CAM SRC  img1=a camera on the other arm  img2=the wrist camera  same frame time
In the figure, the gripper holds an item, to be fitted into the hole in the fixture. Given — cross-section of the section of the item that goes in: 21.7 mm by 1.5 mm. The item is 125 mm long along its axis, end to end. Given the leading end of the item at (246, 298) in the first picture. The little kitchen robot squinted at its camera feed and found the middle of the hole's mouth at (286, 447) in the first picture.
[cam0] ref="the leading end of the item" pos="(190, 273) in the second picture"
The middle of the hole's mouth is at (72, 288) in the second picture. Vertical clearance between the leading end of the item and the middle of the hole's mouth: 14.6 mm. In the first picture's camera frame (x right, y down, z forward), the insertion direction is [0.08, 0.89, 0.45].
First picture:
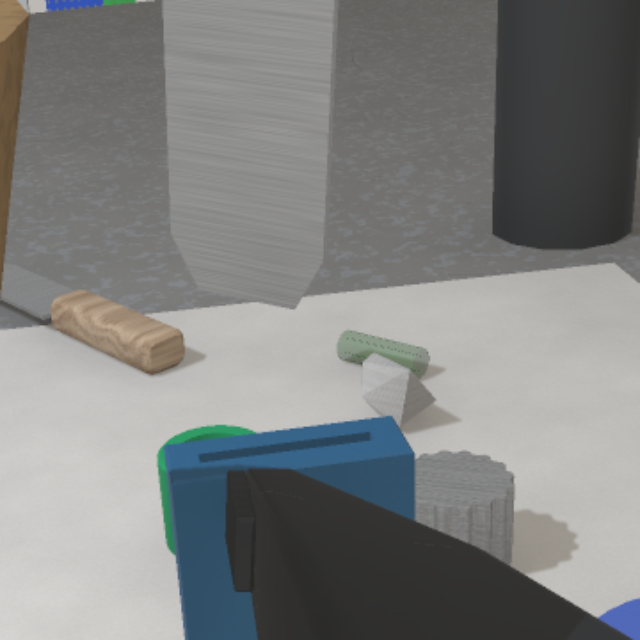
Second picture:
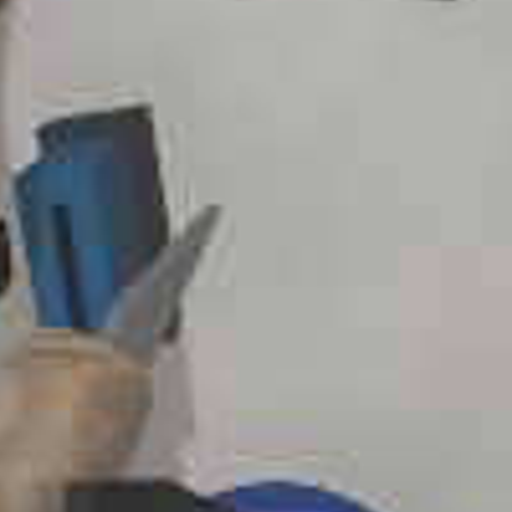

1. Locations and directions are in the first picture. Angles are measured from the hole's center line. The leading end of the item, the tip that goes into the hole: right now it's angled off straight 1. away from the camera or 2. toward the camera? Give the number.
1

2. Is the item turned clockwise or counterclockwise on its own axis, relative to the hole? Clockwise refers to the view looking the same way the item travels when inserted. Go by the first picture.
clockwise

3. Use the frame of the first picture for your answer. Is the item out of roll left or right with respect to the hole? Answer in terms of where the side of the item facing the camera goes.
left

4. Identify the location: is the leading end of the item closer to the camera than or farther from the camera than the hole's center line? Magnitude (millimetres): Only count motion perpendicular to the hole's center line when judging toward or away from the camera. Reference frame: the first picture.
16 mm farther

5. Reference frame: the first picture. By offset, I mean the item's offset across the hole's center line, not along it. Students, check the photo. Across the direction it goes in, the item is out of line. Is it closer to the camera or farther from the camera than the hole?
Farther

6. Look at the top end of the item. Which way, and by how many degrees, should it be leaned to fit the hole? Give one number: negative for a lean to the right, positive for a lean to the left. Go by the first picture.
+3.8°

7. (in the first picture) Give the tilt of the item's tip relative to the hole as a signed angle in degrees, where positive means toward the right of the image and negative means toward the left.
-3.8°
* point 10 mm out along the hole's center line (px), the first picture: (281, 376)
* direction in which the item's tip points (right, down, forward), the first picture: [0.02, 0.82, 0.57]
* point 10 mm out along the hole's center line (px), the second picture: (65, 300)
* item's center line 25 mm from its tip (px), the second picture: (152, 318)
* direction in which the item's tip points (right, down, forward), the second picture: [0.18, -0.27, 0.95]
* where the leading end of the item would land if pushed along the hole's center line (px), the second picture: (194, 258)
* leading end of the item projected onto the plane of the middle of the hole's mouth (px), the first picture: (253, 396)

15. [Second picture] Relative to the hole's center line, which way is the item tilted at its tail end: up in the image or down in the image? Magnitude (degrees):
3.9° down

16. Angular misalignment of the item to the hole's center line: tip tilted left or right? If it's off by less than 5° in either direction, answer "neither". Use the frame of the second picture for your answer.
right

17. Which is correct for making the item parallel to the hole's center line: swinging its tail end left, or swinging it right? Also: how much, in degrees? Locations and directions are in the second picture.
7.6° right
